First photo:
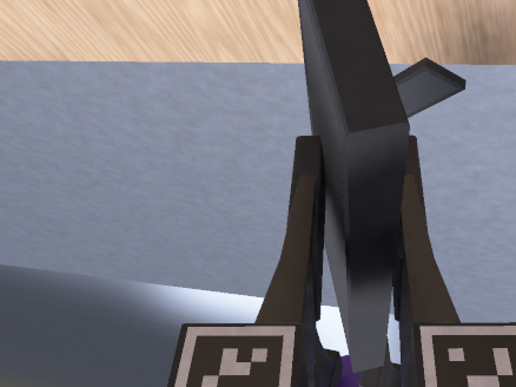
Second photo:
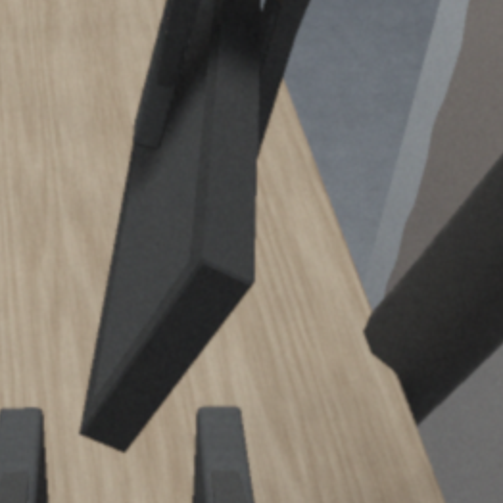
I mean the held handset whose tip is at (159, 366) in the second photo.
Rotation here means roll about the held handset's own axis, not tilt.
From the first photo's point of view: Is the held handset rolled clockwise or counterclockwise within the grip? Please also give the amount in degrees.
counterclockwise, 13 degrees

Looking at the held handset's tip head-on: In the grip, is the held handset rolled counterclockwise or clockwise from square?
clockwise

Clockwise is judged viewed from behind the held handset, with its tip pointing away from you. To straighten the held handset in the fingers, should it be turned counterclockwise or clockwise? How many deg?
clockwise, 13 degrees
